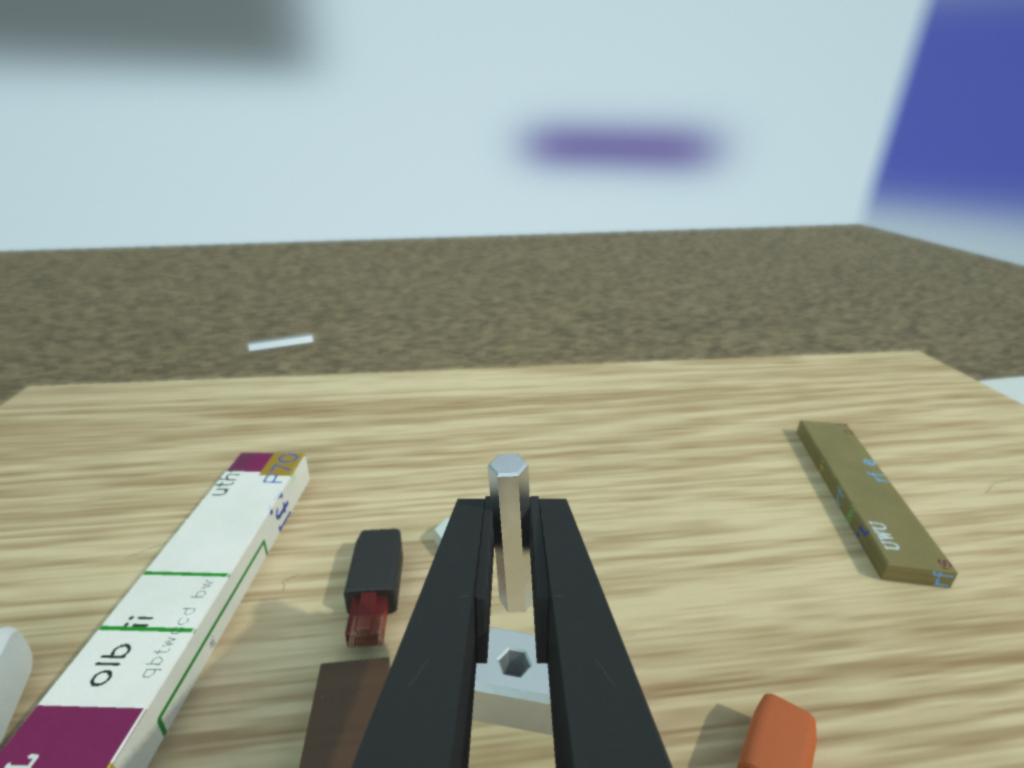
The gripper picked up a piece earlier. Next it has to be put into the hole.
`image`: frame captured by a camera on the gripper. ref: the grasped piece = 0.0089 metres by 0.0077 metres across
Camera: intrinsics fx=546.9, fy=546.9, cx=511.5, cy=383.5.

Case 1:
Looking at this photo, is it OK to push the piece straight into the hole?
No. Swing the piece's rear end 3.7° right, pivoting on its tip. Twist it 10.3° clockwise, as seen from its rear end. Move the piece 7.4 mm away from the camera. Then push it straight in.
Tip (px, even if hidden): (516, 600)
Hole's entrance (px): (514, 661)
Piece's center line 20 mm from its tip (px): (513, 543)
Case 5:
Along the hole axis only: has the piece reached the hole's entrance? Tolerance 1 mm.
No
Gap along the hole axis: 34.2 mm
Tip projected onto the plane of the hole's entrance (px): (514, 685)
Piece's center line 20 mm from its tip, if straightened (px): (518, 541)
